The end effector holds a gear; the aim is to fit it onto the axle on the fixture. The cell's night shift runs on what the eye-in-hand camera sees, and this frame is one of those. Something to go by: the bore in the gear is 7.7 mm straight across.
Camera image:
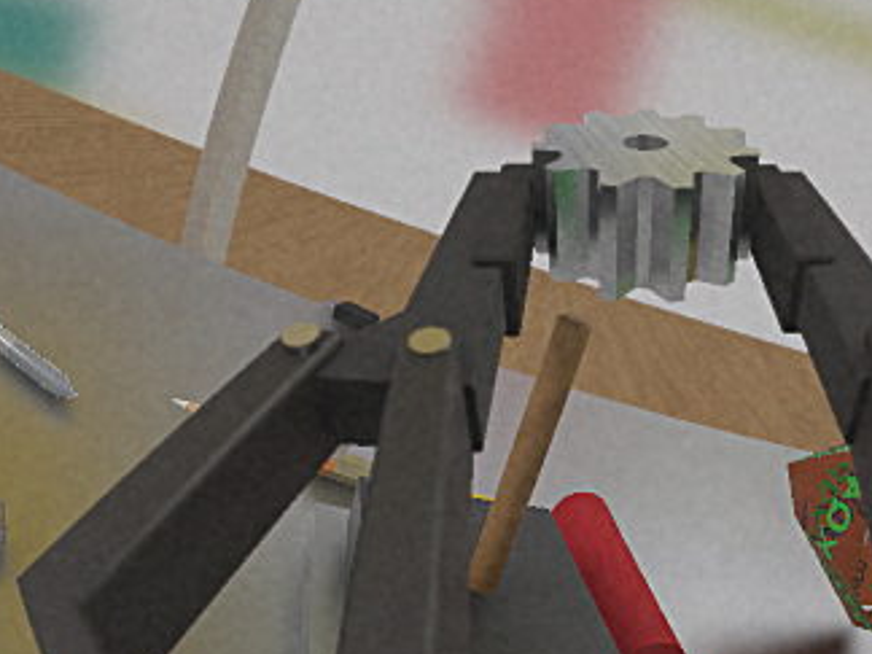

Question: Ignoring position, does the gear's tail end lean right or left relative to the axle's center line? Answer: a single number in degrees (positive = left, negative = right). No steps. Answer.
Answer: 16

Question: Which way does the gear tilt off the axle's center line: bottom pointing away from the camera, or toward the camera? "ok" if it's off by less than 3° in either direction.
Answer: away

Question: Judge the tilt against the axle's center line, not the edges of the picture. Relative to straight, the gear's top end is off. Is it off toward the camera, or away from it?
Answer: toward

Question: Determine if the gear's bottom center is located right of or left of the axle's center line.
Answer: right

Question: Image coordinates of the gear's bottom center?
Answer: (642, 245)

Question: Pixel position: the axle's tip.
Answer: (576, 317)

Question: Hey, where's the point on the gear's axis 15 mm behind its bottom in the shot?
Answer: (644, 167)

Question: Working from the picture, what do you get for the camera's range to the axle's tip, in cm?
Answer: 13.0 cm

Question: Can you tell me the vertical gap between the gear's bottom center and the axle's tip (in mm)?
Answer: 17.0 mm

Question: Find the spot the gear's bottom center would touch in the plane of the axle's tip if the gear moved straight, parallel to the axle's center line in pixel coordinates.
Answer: (610, 332)
